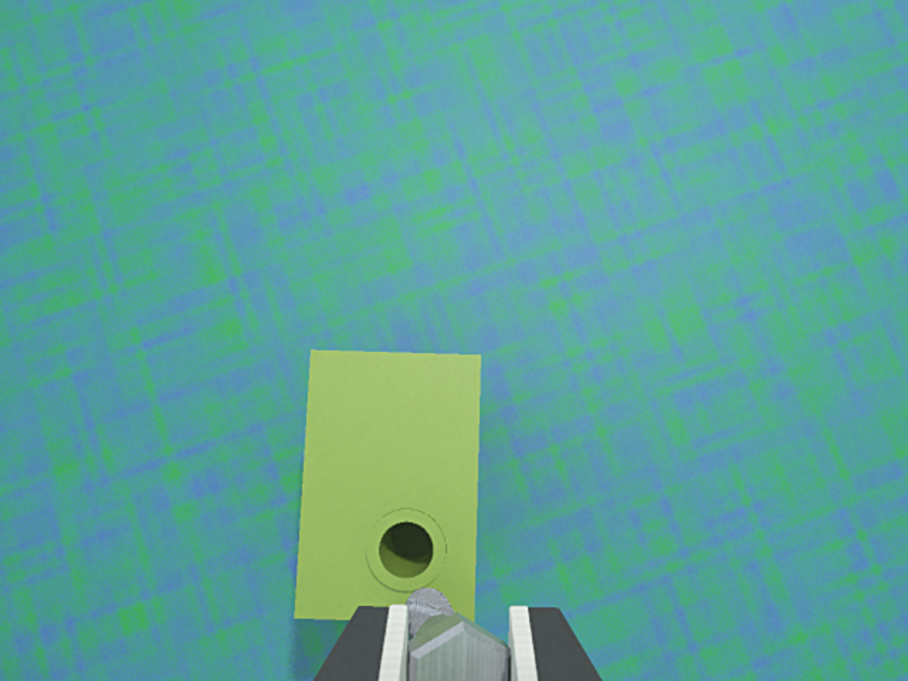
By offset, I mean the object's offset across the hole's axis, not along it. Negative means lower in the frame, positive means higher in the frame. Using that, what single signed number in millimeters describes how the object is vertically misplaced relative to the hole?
-10.0 mm

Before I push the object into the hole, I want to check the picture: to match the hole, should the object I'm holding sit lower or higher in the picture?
higher

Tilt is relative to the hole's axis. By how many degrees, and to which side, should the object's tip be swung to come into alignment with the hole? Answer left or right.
9.0 degrees, right

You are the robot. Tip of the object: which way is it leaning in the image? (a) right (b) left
b

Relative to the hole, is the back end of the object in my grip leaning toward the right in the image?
Yes

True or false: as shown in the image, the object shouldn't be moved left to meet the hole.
False
